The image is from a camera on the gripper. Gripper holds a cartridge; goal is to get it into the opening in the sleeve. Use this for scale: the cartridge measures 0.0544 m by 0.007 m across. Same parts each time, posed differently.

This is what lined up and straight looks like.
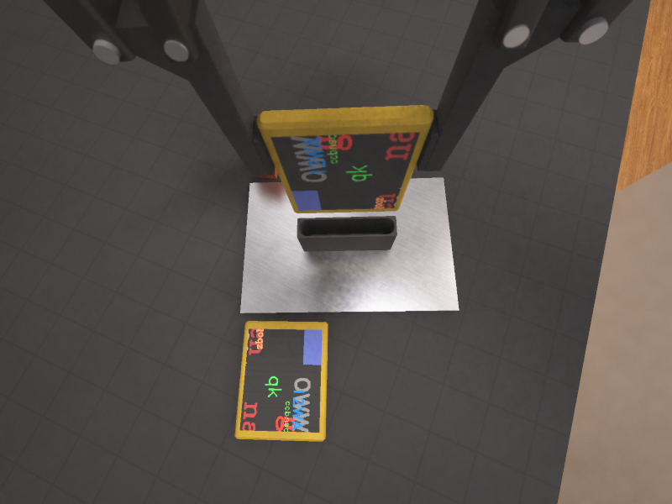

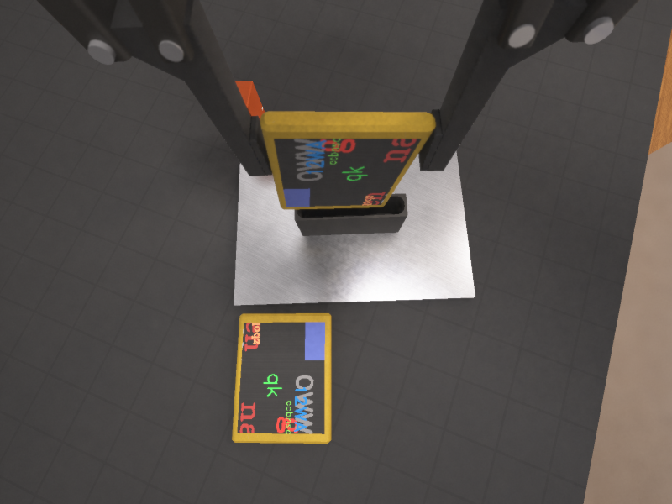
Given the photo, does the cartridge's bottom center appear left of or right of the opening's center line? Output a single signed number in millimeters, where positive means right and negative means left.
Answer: -8.8
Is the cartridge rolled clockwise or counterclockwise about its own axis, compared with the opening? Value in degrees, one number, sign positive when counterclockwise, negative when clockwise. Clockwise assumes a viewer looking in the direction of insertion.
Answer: 1.6
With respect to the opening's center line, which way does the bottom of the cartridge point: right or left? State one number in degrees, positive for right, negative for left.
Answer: -7.1

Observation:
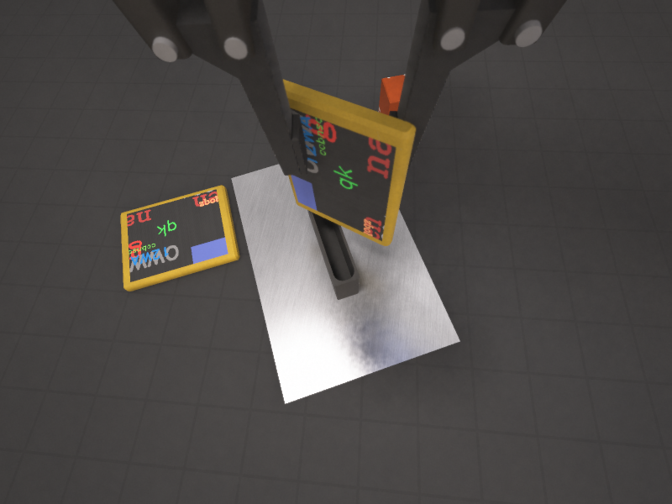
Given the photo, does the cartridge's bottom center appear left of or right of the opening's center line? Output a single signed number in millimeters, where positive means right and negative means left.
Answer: 7.5
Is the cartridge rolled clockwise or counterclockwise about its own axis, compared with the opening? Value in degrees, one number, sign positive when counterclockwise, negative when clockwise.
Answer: 41.4
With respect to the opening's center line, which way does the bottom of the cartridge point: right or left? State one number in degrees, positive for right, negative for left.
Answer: 0.0

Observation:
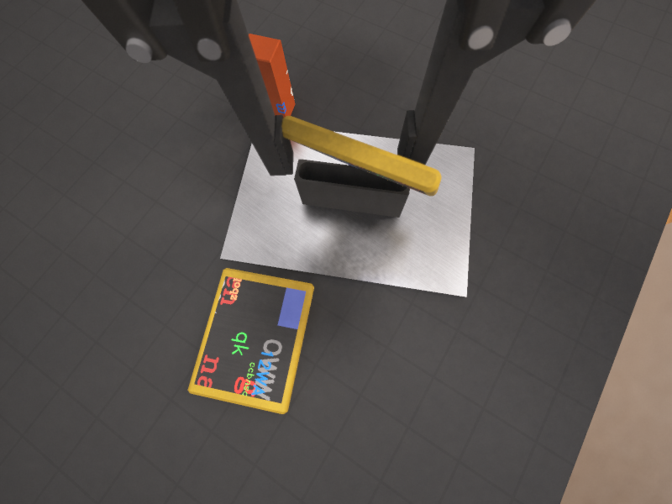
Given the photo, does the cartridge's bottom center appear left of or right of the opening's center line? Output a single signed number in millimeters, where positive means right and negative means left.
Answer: 17.3
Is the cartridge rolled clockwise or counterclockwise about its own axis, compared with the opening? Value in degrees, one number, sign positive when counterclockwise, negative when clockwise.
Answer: -16.6
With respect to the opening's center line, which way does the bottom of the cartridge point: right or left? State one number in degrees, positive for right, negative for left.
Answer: 11.9

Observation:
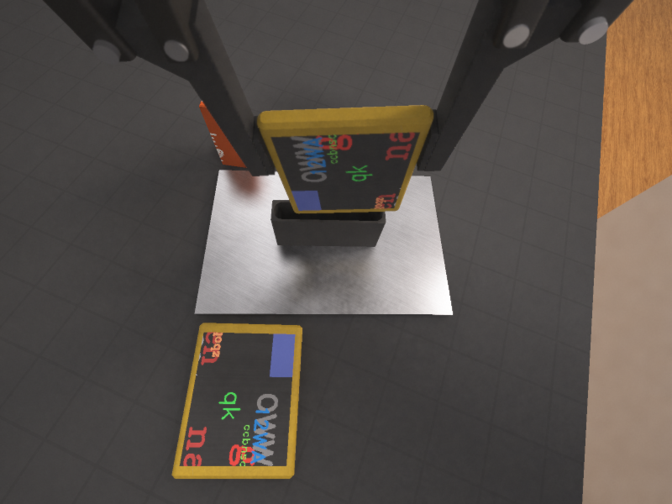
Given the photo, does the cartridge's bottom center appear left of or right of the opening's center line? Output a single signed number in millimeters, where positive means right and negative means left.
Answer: 8.6
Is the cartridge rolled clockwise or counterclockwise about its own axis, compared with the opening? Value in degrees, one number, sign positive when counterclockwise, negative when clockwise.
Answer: 0.0
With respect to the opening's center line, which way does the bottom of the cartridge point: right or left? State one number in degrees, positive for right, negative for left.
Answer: 4.9

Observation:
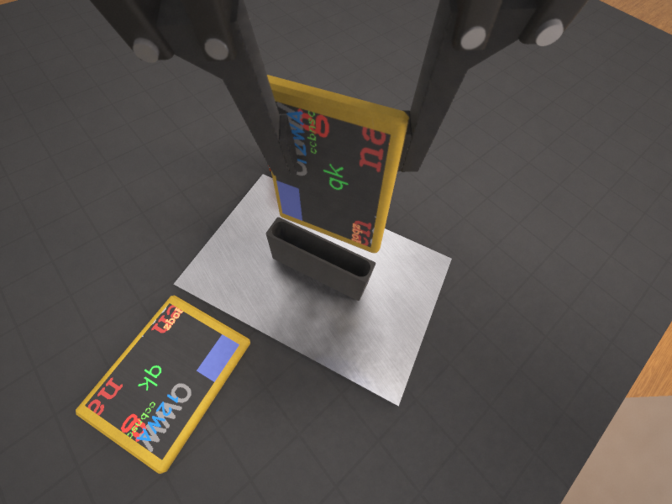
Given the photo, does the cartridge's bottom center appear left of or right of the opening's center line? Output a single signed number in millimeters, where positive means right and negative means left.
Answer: 3.8
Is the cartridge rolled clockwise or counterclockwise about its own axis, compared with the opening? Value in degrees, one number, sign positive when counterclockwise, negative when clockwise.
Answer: 0.2
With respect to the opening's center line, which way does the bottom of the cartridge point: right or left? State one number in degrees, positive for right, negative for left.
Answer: 2.8

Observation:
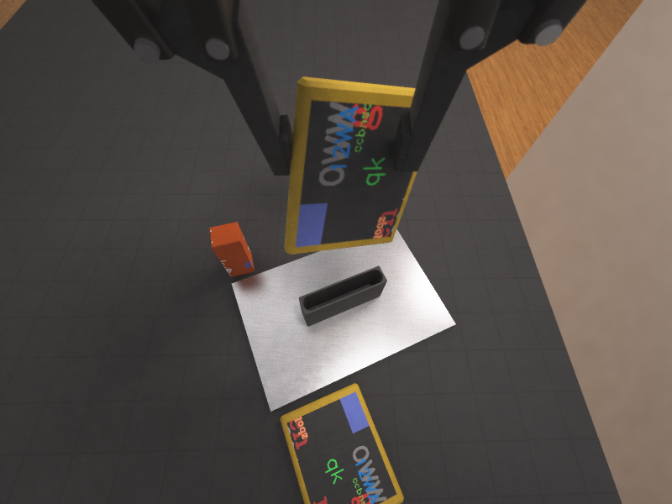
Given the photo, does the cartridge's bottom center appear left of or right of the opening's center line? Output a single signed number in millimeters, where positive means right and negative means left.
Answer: -4.5
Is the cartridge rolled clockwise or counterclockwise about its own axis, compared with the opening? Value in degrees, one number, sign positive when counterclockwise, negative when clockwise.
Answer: -4.7
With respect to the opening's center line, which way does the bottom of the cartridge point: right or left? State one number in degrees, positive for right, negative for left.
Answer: -4.8

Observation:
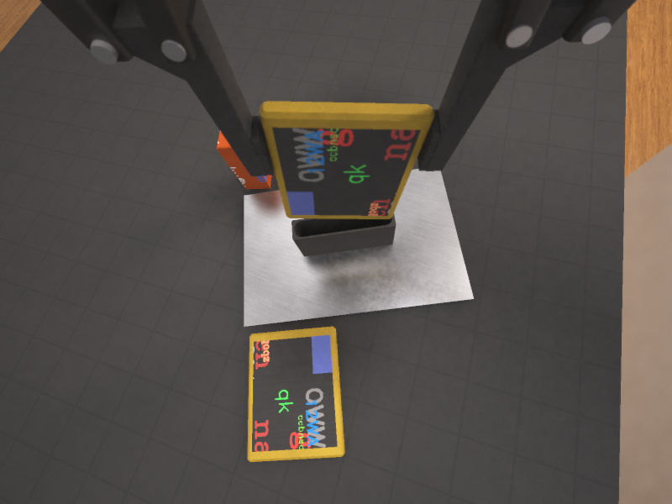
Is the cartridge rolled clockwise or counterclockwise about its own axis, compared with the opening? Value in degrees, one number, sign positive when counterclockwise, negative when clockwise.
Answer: -5.6
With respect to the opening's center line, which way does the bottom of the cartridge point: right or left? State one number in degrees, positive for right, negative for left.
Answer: -8.4
